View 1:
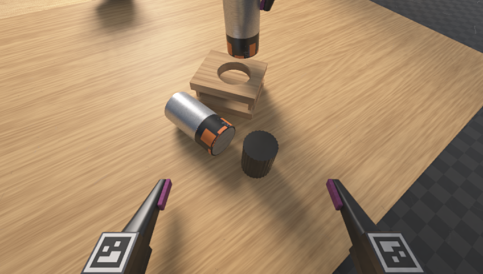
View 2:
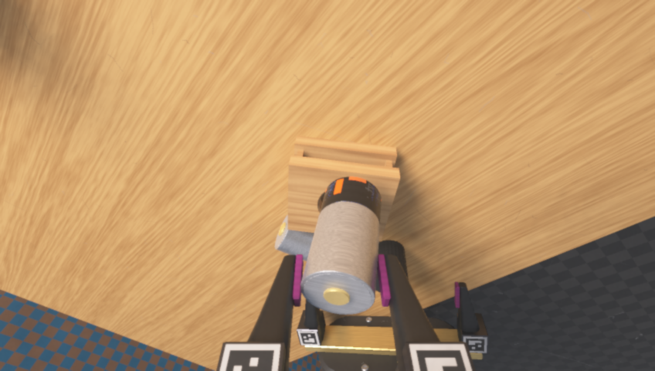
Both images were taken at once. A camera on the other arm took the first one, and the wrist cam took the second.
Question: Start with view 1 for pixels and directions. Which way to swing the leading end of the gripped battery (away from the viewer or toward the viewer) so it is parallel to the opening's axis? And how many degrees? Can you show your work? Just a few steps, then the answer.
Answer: Leading end at (243, 49)
30 mm back along its center line: (241, 9)
If it were straight, that would be at (245, 10)
The difference has a component of 0.5 px away from the viewer
At about 0.69 px/mm, that's 0.5 / 0.69 = 0.7 mm
Its back end leans asin(0.7 / 30) = 1° that way, so its leading end points toward the viewer
So: 1 degree away
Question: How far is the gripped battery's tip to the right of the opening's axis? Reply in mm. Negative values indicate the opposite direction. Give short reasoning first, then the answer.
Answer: Leading end at (243, 49), opening at (234, 72)
Gap along the axis ≈ 11.0 mm
Pushed straight in, it lands at (242, 61)
Its miss has a component of 7.5 px to the right
Scale that way ≈ 1.17 px/mm
Offset = 7.5 / 1.17 = 6.4 mm
So: 6.4
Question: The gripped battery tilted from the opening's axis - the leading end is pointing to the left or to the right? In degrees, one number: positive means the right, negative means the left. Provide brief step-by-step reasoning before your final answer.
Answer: Leading end at (243, 49)
30 mm back along its center line: (241, 9)
If it were straight, that would be at (245, 10)
The difference has a component of 3.7 px to the left
At about 1.43 px/mm, that's 3.7 / 1.43 = 2.6 mm
Its back end leans asin(2.6 / 30) = 5° that way, so its leading end points to the right
So: 5
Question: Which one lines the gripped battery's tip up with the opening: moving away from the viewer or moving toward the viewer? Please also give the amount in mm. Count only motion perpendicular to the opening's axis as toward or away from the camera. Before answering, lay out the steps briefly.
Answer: View 1: leading end at (243, 49), opening at (234, 72)
View 2: leading end at (352, 198), opening at (345, 206)
Let g be the gap along the axis, d the offset away from view 1's camera, and s the offset to the right in view 1
s ≈ 6.3 mm
In view 1 it looks 18.2 mm out along the axis: 0.78 g + 0.62 d - 0.01 s = 18.2
In view 2 it looks -4.1 mm out along the axis: 0.7 g - 0.71 d - 0.13 s = -4.1
Solving: g = 11.1 mm, d = 15.5 mm
So: 15.5 mm toward
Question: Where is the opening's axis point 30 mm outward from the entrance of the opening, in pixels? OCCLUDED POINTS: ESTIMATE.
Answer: (235, 37)
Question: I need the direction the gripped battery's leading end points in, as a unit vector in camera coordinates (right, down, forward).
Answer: [0.04, 0.57, 0.82]
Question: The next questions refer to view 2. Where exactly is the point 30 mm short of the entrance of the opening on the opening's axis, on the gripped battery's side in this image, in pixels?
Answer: (342, 253)
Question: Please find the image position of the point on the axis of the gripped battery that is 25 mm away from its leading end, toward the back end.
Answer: (346, 239)
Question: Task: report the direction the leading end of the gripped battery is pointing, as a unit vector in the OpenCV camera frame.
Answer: [0.17, -0.63, 0.76]
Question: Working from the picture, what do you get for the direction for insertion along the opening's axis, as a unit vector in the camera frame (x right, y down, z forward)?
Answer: [0.08, -0.65, 0.76]
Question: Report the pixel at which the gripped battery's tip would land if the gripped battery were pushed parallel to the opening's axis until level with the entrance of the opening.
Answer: (353, 183)
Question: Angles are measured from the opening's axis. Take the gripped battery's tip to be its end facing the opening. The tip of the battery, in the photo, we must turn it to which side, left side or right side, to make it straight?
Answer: left
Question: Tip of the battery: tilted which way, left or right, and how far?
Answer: 5° to the right
